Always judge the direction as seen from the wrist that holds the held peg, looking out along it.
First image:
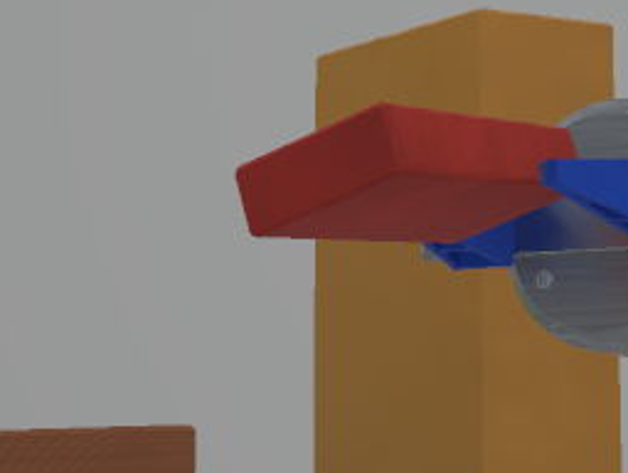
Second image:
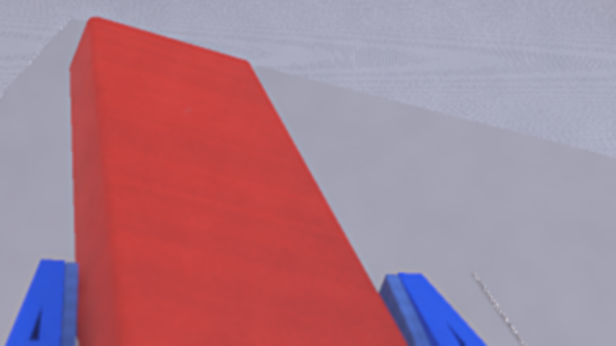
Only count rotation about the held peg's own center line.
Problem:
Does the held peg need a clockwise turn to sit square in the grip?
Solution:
No
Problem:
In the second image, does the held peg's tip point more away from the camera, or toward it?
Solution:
Away
